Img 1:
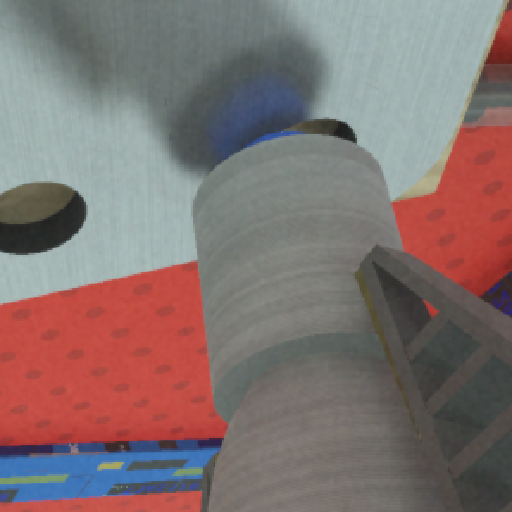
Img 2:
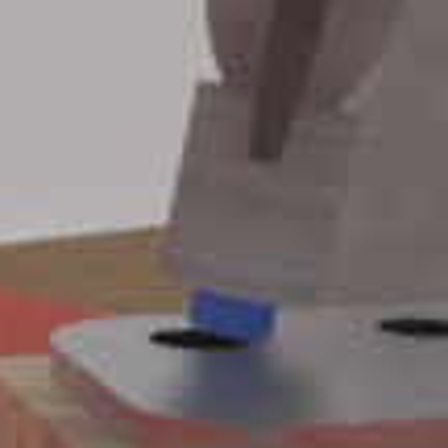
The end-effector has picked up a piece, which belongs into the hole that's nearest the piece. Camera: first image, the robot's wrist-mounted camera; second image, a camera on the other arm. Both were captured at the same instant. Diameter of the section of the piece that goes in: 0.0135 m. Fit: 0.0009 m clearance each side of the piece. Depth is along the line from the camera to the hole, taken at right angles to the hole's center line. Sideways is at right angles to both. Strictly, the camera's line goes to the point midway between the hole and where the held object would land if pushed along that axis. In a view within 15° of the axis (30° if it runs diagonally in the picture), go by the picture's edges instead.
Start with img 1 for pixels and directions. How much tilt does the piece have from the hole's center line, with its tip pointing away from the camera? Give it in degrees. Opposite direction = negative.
6
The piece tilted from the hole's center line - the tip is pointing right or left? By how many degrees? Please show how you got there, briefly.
Tip at (279, 164)
30 mm back along its center line: (312, 344)
If it were straight, that would be at (356, 341)
The difference has a component of 40.1 px left
At about 8.41 px/mm, that's 40.1 / 8.41 = 4.8 mm
Its rear end leans asin(4.8 / 30) = 9° that way, so its tip points right
Answer: right, 9°
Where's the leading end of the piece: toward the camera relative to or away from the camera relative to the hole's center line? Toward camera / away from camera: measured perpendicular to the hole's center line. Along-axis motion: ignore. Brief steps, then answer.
Img 1: tip at (279, 164), hole at (302, 159)
Img 2: tip at (228, 329), hole at (198, 339)
Let g be the gap along the axis, d the offset away from img 1's camera, and s the offset to the right in img 1
s ≈ -3.0 mm
In img 1 it looks -0.8 mm out along the axis: 0.8 g + 0.6 d + 0.01 s = -0.8
In img 2 it looks 4.7 mm across the axis (right is positive): -0.66 d - 0.75 s = 4.7
Solving: g = 1.8 mm, d = -3.7 mm
Answer: toward
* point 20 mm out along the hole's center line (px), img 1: (351, 269)
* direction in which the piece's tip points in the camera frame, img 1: [0.00, -0.85, 0.53]
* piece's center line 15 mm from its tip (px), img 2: (249, 236)
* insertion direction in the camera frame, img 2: [-0.03, 0.98, 0.20]
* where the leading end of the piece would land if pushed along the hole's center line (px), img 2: (228, 341)
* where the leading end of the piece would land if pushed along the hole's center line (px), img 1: (275, 155)
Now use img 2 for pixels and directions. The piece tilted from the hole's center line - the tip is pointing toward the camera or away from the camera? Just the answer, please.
toward
